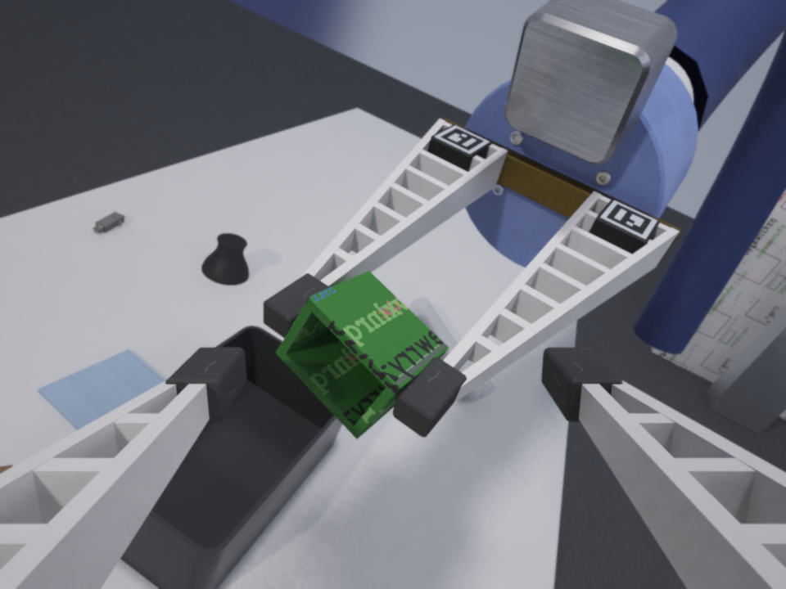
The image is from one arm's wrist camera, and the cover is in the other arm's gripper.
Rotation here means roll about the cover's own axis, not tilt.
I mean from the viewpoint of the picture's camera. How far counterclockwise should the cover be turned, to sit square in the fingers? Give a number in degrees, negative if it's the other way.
14

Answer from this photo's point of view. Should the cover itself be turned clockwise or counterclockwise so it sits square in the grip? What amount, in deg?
Counterclockwise, 14 degrees

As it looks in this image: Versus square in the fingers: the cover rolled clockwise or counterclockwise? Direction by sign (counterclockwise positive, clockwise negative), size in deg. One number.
-14
